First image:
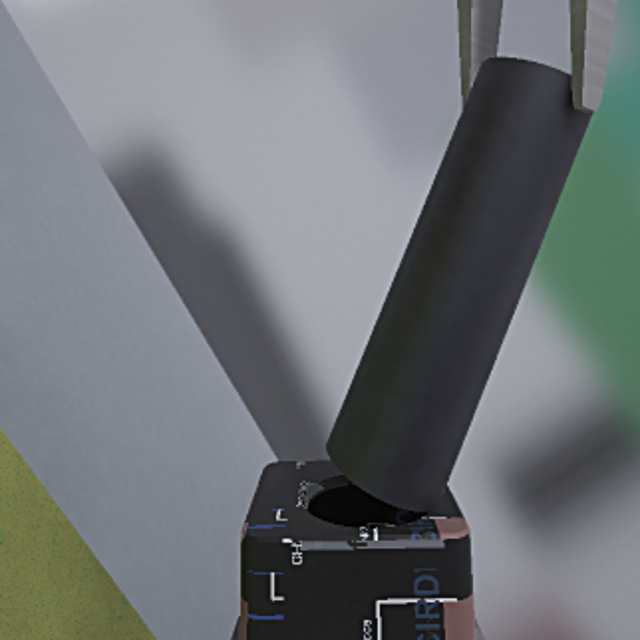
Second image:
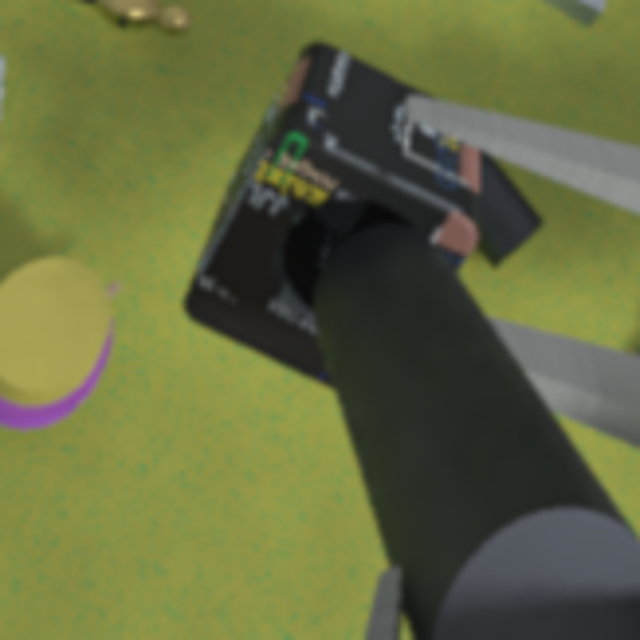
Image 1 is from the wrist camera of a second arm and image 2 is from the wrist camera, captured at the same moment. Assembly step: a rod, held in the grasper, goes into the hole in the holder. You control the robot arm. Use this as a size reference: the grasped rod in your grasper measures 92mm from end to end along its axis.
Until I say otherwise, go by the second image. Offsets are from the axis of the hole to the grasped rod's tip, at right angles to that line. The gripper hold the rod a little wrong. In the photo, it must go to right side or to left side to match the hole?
Left side

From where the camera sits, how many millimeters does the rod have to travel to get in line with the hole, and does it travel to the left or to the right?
7 mm, to the left

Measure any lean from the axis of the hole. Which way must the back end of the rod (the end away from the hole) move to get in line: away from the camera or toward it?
Away from the camera

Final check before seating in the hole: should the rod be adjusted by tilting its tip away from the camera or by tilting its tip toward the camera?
It should be adjusted by tilting its tip 21° toward the camera.
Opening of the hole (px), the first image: (368, 497)
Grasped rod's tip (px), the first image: (382, 470)
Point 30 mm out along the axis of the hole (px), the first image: (364, 359)
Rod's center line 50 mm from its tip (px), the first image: (467, 256)
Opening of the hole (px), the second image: (351, 267)
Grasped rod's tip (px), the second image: (385, 300)
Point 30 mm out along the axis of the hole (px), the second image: (327, 392)
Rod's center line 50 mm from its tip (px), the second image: (452, 440)
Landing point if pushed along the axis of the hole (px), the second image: (389, 271)
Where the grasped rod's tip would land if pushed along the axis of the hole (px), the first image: (383, 509)

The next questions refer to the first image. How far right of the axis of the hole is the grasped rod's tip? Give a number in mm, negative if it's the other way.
3

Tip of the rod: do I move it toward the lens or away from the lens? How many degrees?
Toward the lens, 5°

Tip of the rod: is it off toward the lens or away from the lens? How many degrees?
Away from the lens, 5°
